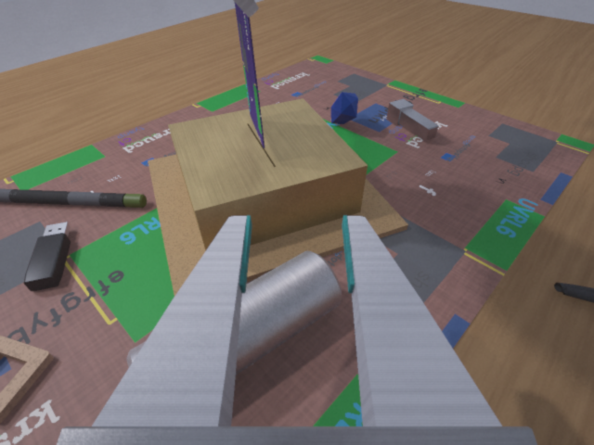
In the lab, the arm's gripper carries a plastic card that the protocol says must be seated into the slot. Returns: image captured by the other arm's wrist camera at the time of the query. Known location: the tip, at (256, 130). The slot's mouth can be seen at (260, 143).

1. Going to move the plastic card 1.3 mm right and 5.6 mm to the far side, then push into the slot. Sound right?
No. That move goes the wrong way. Swing the plastic card's top 7° to the near side, pivoting on its tip. Turn it 8° counterclockwise, as seen from its top. Shift the plastic card 1.3 mm right and 5.6 mm to the near side. Then guide it straight in.
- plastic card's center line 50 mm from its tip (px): (245, 42)
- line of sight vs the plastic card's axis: 68°
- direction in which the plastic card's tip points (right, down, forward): [0.06, 0.80, 0.60]
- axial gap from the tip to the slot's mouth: 6.1 mm
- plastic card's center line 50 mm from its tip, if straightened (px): (248, 44)
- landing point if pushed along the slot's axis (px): (257, 139)
